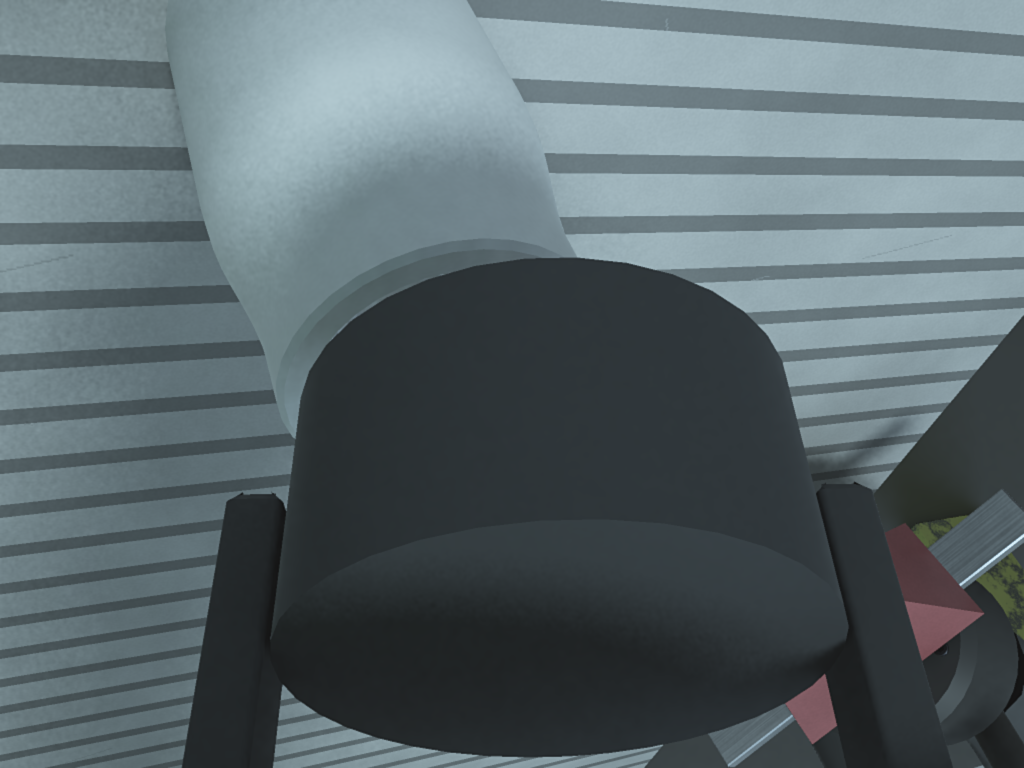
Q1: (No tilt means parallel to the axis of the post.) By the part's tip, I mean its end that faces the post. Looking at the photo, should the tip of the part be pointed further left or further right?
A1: It should be pointed further left.
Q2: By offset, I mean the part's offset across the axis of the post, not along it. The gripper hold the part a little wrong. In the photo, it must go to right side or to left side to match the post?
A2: Left side
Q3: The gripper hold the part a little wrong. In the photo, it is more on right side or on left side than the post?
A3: Right side
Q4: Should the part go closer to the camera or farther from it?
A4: Farther
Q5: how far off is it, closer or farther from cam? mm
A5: closer, 17.6 mm
